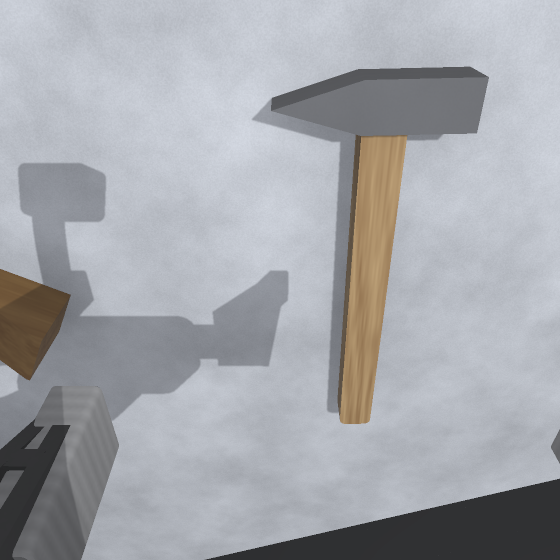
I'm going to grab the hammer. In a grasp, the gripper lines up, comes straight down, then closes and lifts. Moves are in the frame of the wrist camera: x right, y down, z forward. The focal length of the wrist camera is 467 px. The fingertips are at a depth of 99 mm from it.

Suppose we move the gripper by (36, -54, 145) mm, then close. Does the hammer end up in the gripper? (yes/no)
yes

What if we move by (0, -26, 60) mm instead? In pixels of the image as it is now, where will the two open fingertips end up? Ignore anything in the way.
(175, 289) and (456, 289)

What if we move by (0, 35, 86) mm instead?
(189, 440) and (431, 441)

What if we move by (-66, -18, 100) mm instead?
(40, 306) and (265, 306)
